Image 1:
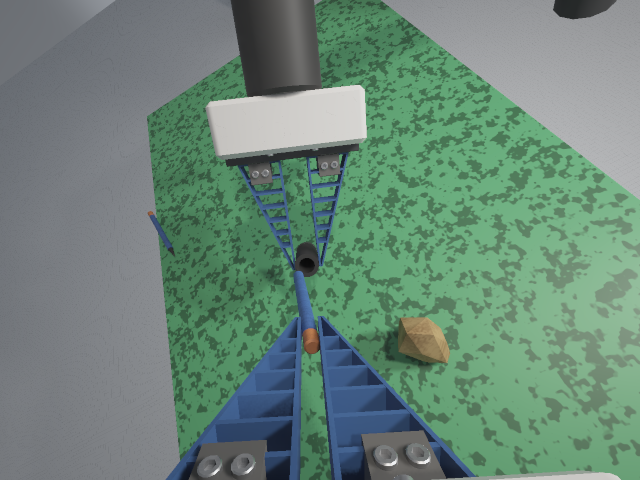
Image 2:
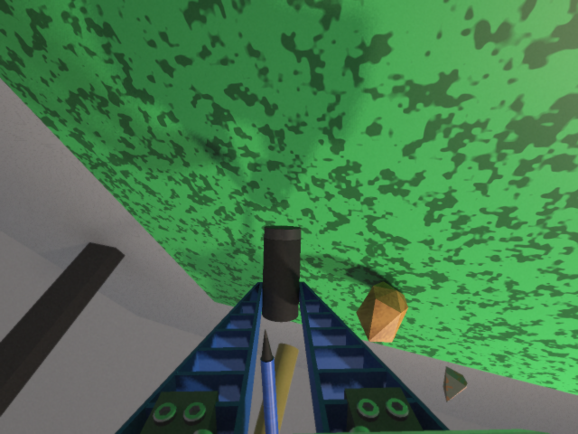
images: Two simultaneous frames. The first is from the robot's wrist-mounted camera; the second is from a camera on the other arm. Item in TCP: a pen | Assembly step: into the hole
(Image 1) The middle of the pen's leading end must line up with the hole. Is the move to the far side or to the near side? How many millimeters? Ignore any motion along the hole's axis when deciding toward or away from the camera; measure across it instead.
0 mm

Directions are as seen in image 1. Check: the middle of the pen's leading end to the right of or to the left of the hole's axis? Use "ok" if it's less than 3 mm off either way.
Left

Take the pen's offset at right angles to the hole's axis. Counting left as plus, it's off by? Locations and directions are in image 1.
9 mm
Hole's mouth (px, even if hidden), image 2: (280, 314)
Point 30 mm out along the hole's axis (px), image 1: (307, 276)
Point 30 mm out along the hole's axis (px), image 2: (278, 362)
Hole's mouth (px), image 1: (306, 265)
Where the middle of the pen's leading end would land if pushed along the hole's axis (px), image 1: (297, 265)
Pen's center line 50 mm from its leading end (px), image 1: (301, 291)
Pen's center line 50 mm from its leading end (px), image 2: (270, 407)

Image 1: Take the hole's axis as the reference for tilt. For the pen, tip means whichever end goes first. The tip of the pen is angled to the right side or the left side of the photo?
It is angled to the left side.
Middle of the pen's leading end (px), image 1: (296, 268)
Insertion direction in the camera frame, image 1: [-0.03, -0.21, 0.98]
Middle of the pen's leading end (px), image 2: (265, 329)
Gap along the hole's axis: 9 mm
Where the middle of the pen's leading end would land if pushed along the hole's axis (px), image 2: (265, 314)

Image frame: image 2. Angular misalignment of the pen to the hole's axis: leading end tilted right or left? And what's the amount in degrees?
Left, 5 deg
